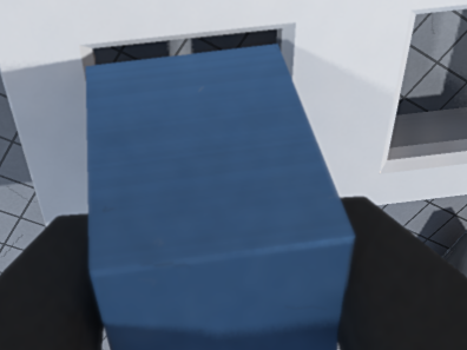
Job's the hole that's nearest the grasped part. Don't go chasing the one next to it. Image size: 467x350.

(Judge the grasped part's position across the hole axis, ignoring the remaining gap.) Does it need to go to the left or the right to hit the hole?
right
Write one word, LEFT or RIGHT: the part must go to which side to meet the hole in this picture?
RIGHT
